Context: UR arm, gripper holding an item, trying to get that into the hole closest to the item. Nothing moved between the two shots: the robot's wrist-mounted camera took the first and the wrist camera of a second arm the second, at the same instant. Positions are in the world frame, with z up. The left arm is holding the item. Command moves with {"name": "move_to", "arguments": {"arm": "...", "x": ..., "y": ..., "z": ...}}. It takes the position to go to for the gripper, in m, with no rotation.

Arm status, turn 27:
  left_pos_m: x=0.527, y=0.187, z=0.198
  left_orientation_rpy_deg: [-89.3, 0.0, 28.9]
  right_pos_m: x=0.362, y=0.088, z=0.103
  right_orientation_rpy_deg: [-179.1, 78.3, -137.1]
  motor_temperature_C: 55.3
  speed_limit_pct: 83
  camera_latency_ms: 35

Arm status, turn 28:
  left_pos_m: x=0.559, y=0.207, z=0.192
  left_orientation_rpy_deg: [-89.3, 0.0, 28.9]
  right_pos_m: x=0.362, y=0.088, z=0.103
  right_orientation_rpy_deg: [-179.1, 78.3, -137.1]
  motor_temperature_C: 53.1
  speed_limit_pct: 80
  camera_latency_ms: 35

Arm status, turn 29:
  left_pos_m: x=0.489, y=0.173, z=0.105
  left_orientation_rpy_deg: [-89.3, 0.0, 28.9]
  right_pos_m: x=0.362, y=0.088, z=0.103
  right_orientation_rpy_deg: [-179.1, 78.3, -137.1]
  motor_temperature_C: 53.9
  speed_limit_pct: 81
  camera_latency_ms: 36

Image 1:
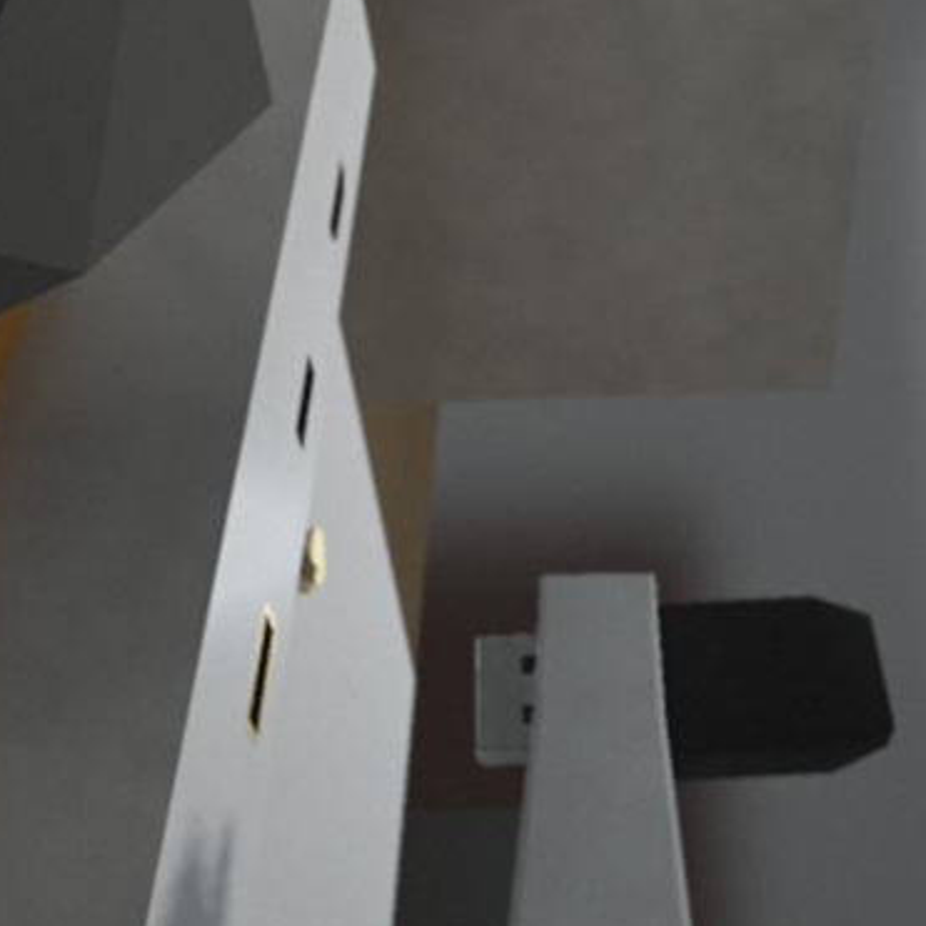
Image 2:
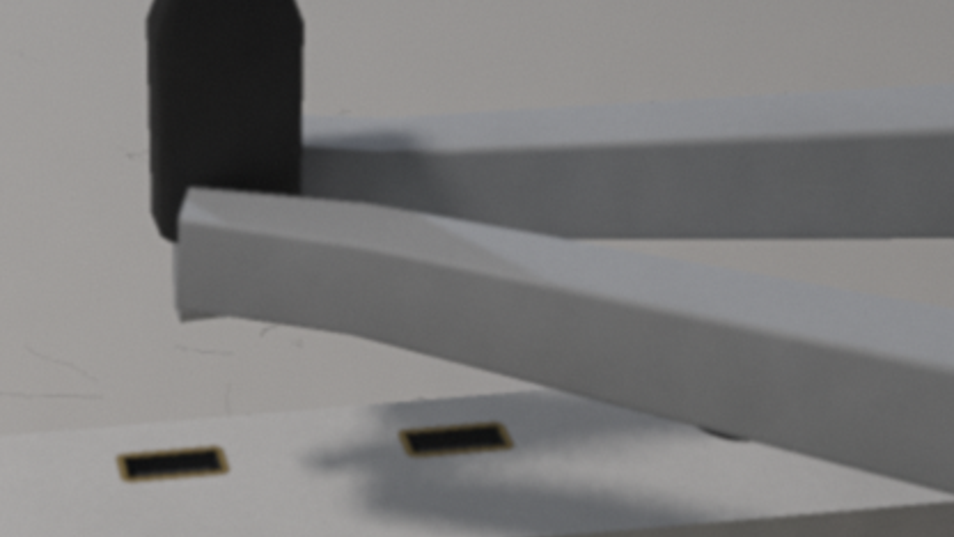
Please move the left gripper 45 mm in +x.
{"name": "move_to", "arguments": {"arm": "left", "x": 0.534, "y": 0.173, "z": 0.105}}

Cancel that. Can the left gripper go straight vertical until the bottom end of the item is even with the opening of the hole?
{"name": "move_to", "arguments": {"arm": "left", "x": 0.489, "y": 0.173, "z": 0.080}}
